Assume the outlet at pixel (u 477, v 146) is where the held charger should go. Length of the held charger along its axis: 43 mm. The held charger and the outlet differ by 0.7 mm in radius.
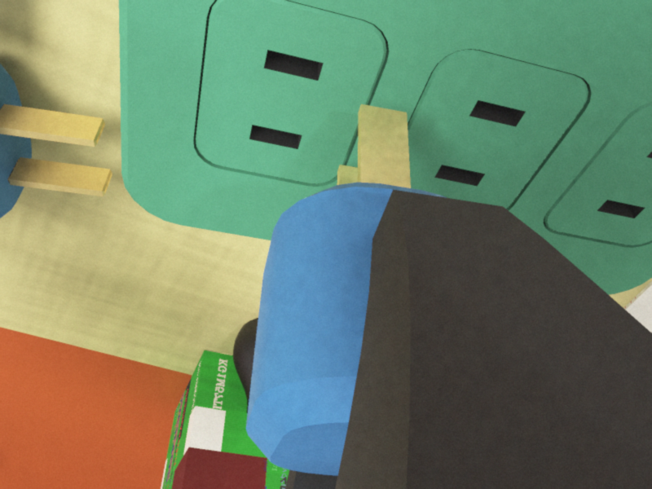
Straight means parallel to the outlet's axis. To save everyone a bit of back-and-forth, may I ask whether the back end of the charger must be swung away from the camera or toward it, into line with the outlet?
Toward
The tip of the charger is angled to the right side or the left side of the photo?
It is angled to the right side.
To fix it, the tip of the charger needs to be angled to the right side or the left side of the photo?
It needs to be angled to the left side.
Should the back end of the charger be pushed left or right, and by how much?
Right, 4°
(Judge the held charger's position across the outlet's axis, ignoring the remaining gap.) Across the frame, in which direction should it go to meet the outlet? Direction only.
right
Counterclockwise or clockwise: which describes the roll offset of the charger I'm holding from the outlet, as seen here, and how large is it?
Counterclockwise, 3°.
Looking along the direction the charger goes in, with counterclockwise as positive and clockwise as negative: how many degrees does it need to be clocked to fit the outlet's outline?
-3°
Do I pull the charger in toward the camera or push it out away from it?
Push it out away from the camera, 8.9 mm.
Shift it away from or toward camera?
Away
